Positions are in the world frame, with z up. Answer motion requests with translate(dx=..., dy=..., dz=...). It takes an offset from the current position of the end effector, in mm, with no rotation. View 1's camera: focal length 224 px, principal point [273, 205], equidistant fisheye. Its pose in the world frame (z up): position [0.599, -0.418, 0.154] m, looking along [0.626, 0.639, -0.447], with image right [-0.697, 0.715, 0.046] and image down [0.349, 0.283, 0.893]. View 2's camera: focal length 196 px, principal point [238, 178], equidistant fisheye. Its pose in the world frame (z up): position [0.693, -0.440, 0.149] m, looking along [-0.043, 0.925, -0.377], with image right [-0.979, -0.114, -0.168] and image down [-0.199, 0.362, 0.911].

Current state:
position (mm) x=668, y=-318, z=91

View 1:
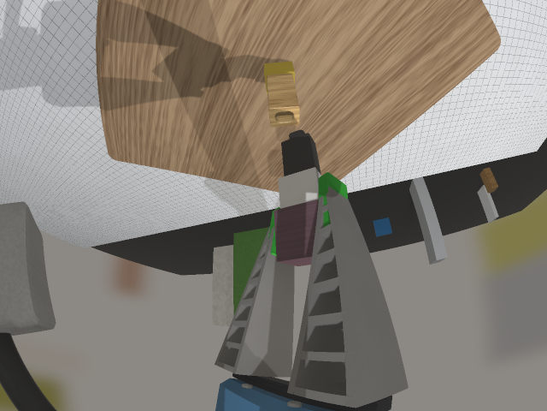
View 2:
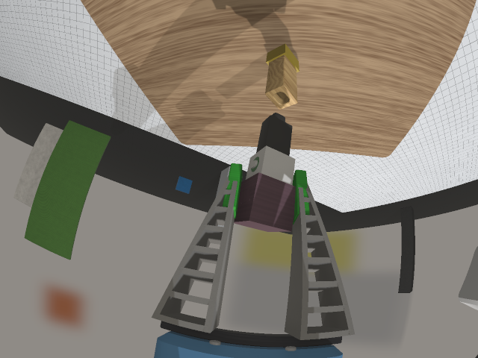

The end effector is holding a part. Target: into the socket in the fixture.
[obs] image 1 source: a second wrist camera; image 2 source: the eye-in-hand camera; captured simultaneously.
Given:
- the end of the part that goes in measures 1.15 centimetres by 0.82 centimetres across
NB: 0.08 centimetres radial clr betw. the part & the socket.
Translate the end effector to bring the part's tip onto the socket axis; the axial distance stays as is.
translate(dx=1, dy=-11, dz=0)
